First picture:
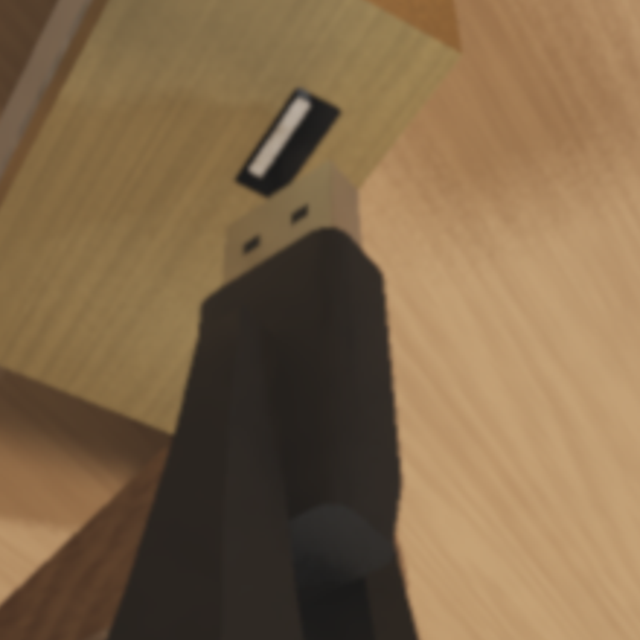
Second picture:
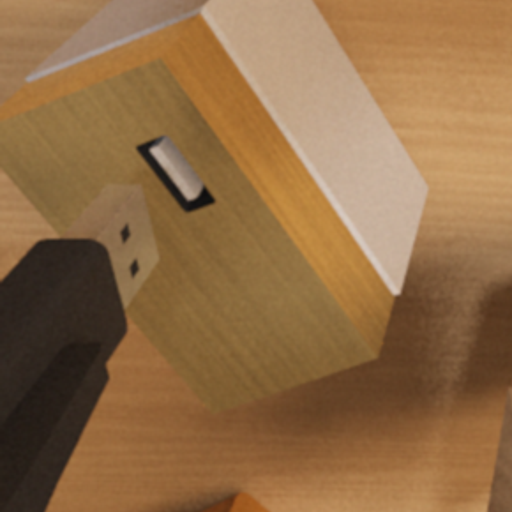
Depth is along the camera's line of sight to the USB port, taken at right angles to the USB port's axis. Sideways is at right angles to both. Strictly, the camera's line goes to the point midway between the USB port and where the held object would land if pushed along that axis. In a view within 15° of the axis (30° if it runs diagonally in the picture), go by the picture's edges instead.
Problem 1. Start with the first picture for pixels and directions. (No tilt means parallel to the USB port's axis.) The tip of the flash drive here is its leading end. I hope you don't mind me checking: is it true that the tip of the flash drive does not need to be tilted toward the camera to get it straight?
No

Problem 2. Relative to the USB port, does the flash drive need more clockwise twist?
No.

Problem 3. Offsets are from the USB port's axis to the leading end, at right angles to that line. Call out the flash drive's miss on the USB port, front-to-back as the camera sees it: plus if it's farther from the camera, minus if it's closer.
-1 mm

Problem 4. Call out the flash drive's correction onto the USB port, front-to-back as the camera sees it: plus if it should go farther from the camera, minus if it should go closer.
+1 mm

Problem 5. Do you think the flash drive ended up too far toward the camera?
Yes
